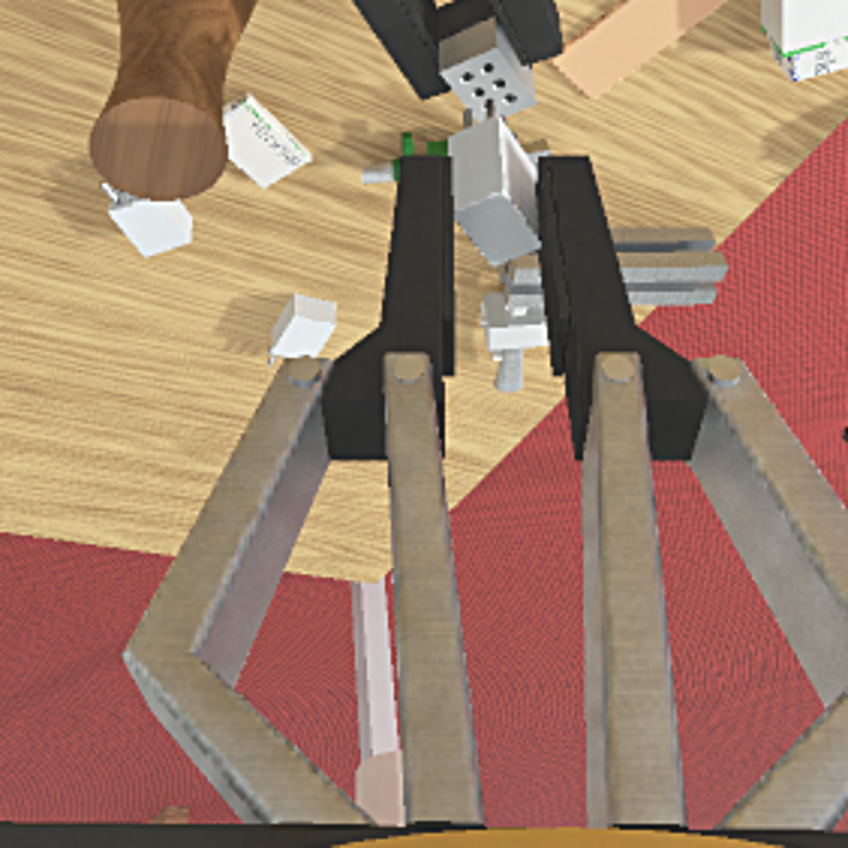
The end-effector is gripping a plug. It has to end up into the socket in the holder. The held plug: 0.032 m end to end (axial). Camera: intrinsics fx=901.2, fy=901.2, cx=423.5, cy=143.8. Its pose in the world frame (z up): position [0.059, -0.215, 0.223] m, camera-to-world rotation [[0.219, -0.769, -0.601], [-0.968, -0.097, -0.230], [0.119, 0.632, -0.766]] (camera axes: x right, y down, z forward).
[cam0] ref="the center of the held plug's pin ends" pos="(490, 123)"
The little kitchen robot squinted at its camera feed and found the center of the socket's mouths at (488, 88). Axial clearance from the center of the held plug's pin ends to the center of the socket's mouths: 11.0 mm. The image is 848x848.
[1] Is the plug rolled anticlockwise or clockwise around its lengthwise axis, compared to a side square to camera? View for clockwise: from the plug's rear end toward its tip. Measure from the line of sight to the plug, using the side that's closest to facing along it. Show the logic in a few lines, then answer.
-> Across its tip, its midline runs from (477, 130) to (504, 117)
Square to the camera, that would run from (475, 125) to (506, 122)
So it's rolled about 25° anticlockwise
Answer: anticlockwise

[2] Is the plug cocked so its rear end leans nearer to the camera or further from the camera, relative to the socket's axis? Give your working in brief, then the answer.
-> If it were straight, the plug would be seen about 45° from end-on
It's seen about 38° from end-on
Its rear end leans 45 - 38 = 7° nearer to the camera, so its tip points further from the camera
Answer: nearer

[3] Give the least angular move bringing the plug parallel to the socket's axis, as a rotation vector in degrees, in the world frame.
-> [2, -7, 1]

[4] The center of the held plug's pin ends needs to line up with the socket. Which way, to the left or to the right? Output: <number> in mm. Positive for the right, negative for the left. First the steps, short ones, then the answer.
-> Tip at (490, 123), socket at (488, 88)
Gap along the axis ≈ 11.0 mm
Pushed straight in, it lands at (488, 88)
Its miss has a component of 0.5 px to the left
Scale that way ≈ 4.6 px/mm
Offset = 0.5 / 4.6 = 0.1 mm
Answer: +0.1

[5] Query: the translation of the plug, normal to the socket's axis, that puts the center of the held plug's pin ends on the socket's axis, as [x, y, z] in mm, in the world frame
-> [0.0, -0.1, 0.0]

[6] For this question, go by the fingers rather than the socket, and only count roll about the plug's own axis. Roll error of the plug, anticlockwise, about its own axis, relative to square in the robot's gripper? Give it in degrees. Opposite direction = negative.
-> +30
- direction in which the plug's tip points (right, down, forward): [0.01, -0.63, 0.78]
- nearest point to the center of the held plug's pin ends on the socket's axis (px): (491, 124)
